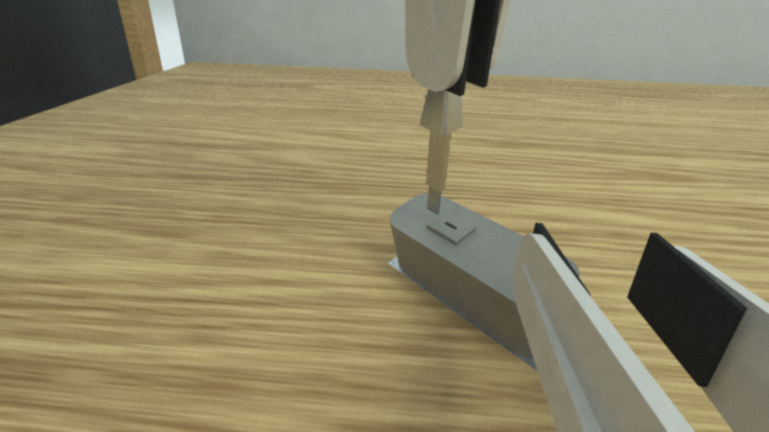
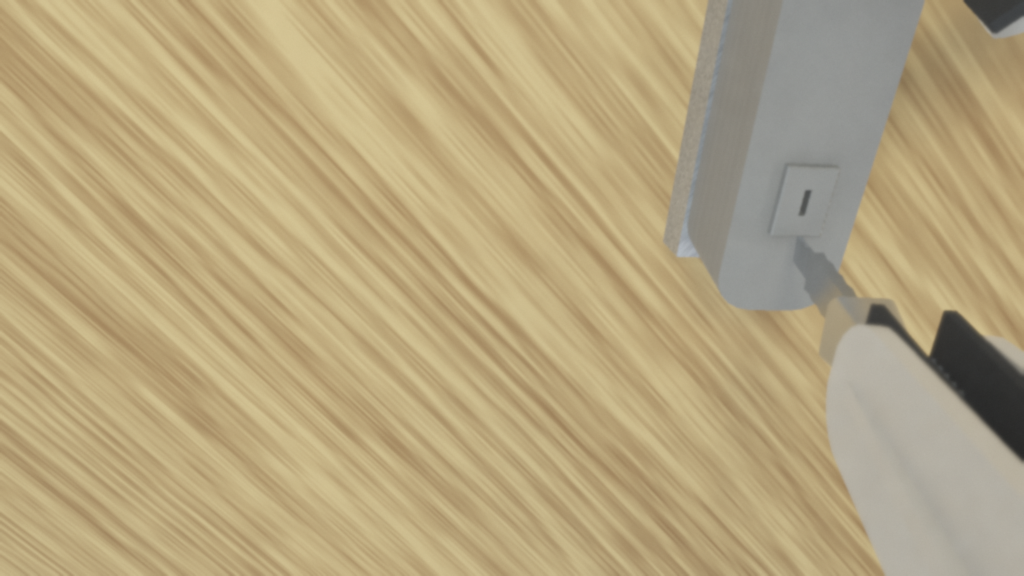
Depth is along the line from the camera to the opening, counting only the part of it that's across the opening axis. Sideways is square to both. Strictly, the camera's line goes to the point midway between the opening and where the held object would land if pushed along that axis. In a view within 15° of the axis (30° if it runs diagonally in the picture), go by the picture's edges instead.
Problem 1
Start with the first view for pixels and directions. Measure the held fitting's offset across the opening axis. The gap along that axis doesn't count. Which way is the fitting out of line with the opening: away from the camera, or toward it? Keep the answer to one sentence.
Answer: It is out of line away from the camera.

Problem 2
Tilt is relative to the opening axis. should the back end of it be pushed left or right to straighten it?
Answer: left

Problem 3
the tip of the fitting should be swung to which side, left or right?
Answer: right

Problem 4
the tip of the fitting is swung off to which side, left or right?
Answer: left

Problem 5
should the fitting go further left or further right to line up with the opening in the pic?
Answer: further right
